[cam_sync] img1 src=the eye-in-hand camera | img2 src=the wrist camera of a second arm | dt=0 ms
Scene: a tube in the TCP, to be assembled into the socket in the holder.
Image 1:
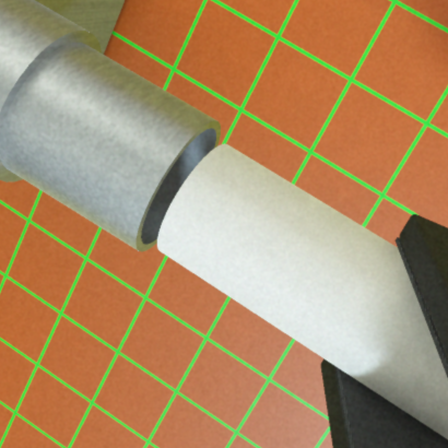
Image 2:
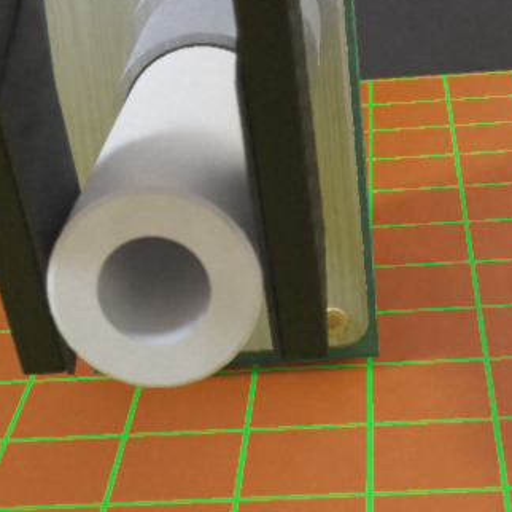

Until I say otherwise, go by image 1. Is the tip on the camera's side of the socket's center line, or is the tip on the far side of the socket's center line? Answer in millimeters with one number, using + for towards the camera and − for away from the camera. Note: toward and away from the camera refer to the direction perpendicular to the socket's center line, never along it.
1

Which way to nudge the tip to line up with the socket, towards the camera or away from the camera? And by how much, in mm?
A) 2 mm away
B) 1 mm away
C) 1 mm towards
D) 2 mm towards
B

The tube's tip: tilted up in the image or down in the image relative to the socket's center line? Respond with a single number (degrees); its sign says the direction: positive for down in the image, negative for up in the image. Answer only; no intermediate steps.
-1.1

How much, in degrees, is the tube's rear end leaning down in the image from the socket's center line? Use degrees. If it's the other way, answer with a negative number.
1.1

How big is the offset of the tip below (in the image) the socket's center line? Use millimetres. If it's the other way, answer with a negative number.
0

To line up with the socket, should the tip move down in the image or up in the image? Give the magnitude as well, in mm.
0 mm

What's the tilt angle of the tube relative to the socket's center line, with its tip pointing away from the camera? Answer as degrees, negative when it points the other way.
2.7

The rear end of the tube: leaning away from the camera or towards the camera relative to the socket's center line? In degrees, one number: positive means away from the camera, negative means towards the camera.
-2.7
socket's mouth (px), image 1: (180, 186)
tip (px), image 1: (195, 198)
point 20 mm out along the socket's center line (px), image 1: (292, 254)
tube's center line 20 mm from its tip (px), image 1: (307, 268)
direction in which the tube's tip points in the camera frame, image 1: [-0.83, -0.51, 0.21]
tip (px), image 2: (203, 124)
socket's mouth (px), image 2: (205, 123)
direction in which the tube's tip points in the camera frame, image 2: [0.06, -0.23, 0.97]
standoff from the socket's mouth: 3 mm
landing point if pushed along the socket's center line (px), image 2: (205, 115)
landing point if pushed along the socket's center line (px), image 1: (177, 187)
